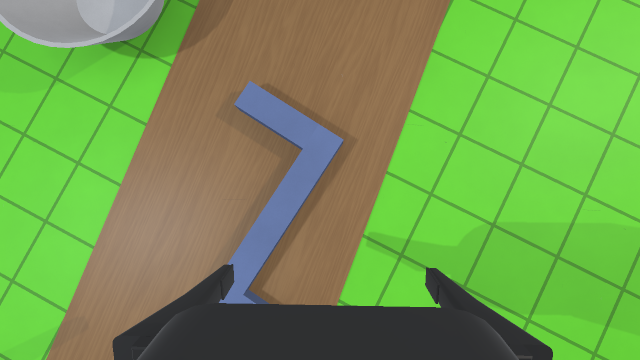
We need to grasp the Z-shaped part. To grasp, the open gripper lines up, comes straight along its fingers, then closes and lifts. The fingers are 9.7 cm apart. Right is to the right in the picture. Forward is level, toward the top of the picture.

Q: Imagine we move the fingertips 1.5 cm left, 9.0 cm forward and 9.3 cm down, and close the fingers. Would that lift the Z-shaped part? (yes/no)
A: yes

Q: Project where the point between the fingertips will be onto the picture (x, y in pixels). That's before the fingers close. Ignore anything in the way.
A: (310, 137)

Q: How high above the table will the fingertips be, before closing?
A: 1.0 cm

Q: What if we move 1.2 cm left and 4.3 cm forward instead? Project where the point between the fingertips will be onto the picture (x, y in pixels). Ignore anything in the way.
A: (306, 189)

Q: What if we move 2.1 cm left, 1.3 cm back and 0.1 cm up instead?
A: (286, 302)

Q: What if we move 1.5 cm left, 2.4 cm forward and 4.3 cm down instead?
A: (305, 222)

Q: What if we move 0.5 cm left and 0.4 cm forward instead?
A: (319, 266)

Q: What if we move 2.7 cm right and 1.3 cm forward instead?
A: (381, 248)

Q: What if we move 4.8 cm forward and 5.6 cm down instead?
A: (328, 186)

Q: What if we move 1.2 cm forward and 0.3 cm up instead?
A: (328, 252)
